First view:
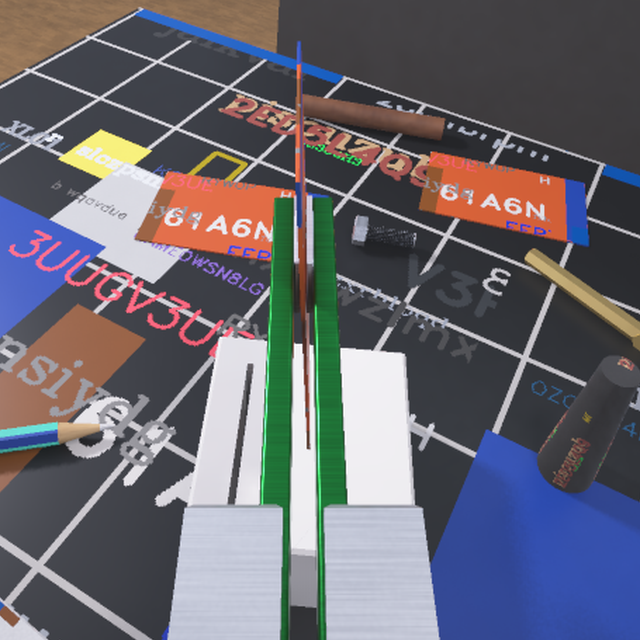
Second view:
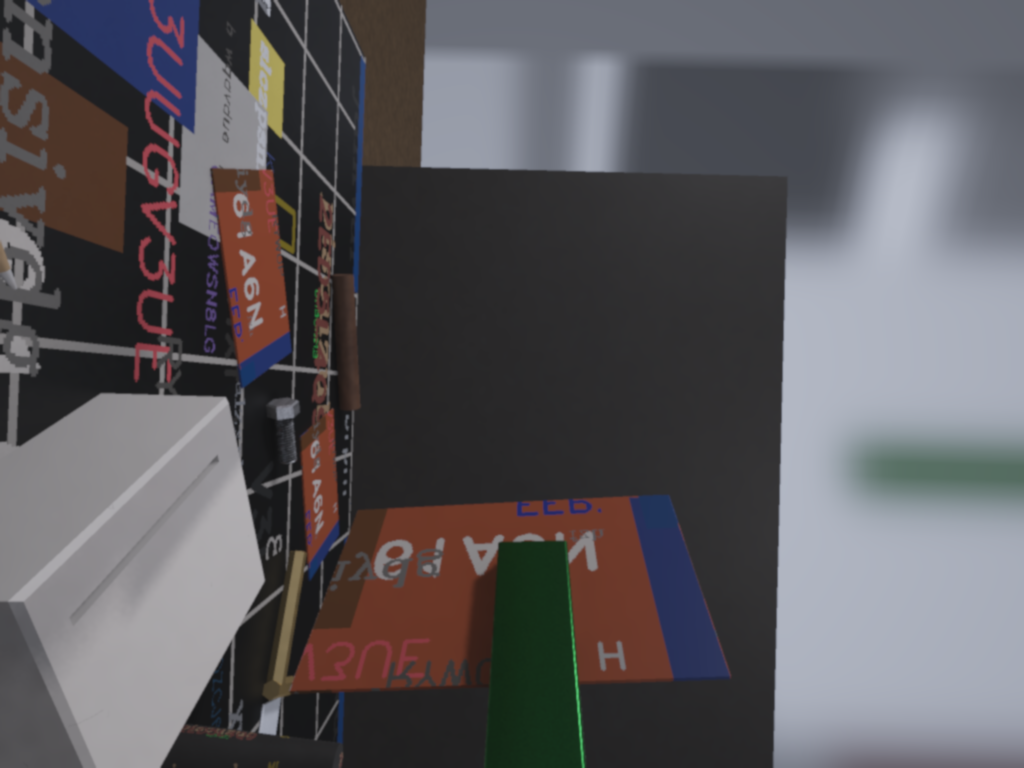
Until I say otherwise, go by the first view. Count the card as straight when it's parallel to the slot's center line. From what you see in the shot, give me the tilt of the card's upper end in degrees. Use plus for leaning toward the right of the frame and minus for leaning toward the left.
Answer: -6°
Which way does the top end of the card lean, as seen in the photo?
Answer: Left
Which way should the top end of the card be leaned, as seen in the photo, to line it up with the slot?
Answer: Right
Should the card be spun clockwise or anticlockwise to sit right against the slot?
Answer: clockwise
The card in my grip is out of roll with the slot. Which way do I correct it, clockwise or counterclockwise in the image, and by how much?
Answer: Clockwise, by 3°.
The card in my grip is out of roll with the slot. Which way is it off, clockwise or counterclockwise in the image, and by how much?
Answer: Counterclockwise, by 3°.
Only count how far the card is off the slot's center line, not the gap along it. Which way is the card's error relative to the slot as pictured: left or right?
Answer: Right
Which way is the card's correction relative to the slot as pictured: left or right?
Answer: Left
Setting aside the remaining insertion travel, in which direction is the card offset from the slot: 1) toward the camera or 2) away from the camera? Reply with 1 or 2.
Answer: 2
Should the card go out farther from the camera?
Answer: No
